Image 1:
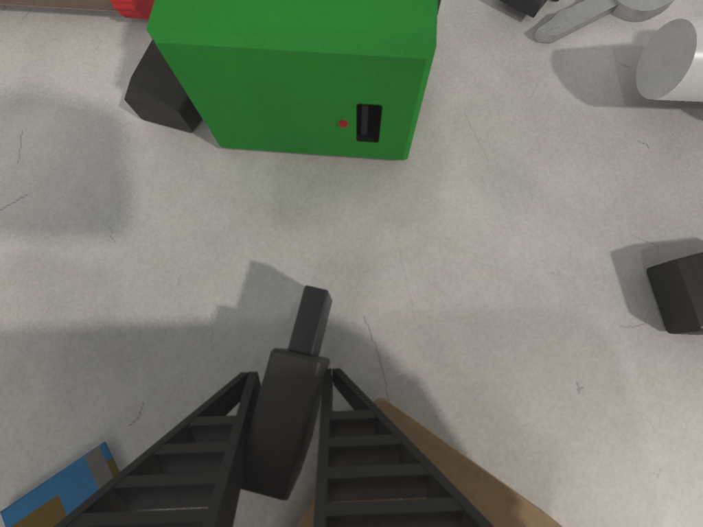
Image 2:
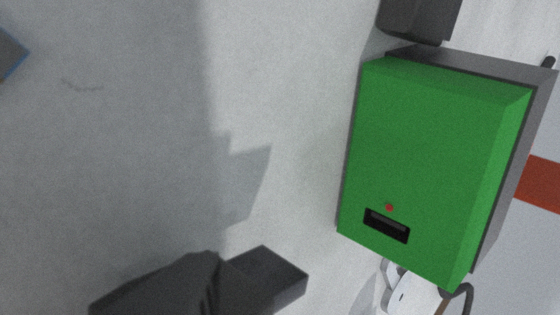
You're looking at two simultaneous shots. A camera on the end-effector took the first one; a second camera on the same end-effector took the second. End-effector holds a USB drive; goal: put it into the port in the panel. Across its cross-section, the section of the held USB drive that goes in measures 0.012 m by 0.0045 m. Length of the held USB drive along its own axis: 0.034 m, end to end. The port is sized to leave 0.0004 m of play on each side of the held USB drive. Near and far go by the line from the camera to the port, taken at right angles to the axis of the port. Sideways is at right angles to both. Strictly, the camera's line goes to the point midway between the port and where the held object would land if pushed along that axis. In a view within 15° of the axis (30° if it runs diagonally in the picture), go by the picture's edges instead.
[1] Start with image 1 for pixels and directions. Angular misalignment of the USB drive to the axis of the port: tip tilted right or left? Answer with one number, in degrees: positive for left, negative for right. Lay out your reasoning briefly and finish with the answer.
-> Tip at (319, 292)
30 mm back along its center line: (278, 455)
If it were straight, that would be at (301, 460)
The difference has a component of 23.9 px left
At about 5.67 px/mm, that's 23.9 / 5.67 = 4.2 mm
Its back end leans asin(4.2 / 30) = 8° that way, so its tip points right
=> -8
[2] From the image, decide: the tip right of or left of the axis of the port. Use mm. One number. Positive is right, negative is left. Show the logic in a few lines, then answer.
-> Tip at (319, 292), port at (368, 124)
Gap along the axis ≈ 36.9 mm
Pushed straight in, it lands at (337, 131)
Its miss has a component of 29.7 px left
Scale that way ≈ 4.55 px/mm
Offset = 29.7 / 4.55 = 6.5 mm
=> -6.5
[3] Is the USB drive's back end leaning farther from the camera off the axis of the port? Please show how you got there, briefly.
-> If it were straight, the USB drive would be seen about 80° from end-on
It's seen about 82° from end-on
Its back end leans 82 - 80 = 2° farther from the camera, so its tip points closer to the camera
=> yes
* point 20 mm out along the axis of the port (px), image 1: (361, 210)
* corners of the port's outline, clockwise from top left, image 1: (356, 103), (382, 105), (378, 142), (356, 141)
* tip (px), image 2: (283, 268)
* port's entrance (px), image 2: (385, 225)
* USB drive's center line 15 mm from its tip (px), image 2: (223, 300)
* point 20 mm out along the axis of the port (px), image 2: (341, 262)
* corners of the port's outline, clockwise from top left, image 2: (365, 206), (411, 228), (406, 245), (362, 223)
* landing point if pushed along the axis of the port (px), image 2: (379, 197)
